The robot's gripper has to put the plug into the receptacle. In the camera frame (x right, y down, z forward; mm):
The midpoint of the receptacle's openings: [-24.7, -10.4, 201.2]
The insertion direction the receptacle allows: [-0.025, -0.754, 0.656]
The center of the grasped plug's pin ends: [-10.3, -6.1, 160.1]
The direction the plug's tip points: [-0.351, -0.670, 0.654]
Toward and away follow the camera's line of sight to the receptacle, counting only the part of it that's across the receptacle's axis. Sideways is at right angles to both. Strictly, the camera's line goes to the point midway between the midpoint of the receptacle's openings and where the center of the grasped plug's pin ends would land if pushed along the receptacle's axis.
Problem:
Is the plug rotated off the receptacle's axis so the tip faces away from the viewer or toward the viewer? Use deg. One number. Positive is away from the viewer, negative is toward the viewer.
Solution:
5
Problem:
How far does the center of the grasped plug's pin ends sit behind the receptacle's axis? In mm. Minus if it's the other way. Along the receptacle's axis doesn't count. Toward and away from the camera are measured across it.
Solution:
-29.5
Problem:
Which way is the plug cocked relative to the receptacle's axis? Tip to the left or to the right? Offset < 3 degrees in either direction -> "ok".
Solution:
left
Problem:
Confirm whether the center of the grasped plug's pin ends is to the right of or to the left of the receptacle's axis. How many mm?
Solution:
right, 10.4 mm
